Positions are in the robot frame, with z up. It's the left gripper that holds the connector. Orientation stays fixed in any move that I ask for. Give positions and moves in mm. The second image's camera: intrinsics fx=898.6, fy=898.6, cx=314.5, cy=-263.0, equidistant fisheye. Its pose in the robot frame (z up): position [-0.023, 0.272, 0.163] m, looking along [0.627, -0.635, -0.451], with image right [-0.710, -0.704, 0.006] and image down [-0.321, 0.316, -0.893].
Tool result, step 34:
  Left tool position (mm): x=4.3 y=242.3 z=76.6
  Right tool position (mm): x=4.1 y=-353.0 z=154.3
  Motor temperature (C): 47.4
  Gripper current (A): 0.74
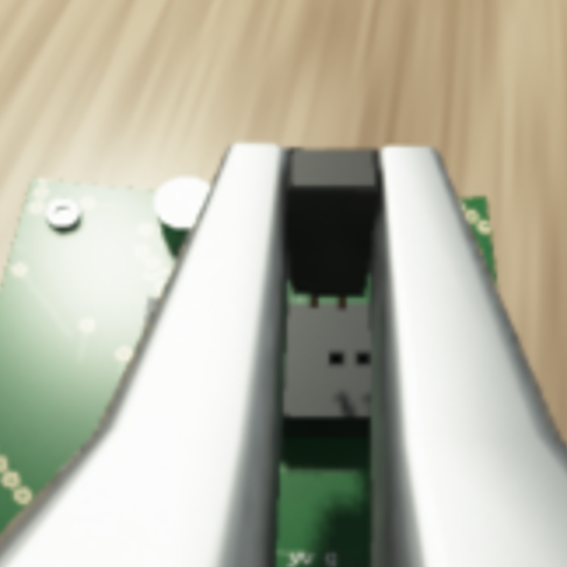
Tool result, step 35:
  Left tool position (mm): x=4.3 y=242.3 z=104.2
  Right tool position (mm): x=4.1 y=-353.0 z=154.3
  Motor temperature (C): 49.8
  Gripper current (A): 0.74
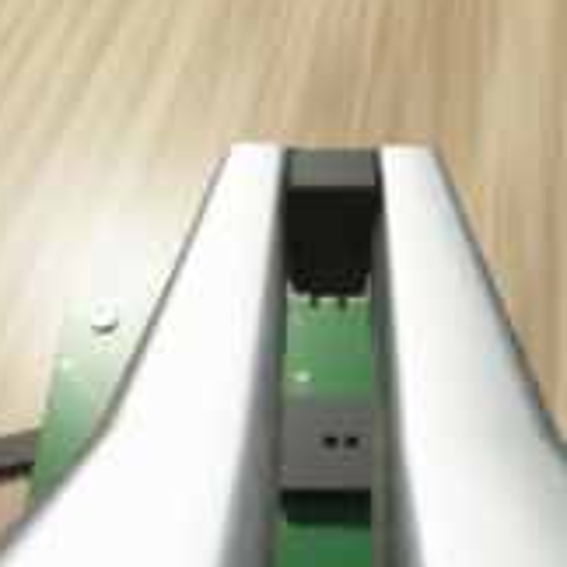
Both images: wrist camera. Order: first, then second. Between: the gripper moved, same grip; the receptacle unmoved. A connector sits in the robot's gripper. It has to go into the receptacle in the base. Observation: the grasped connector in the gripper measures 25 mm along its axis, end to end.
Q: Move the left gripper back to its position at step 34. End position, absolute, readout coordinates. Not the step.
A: x=4.3 y=242.3 z=76.6

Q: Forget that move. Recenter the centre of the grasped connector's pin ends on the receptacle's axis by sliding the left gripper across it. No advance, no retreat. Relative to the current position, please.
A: x=-2.5 y=-0.7 z=0.0

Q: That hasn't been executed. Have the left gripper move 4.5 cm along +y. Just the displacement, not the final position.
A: x=0.0 y=45.0 z=0.0
